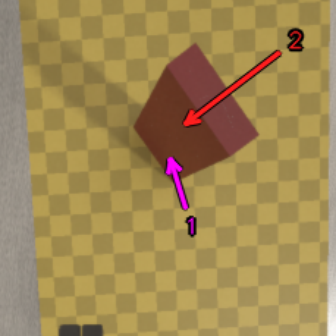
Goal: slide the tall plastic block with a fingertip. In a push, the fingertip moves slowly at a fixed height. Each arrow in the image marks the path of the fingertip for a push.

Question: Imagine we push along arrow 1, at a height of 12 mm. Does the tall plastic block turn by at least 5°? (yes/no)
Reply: no
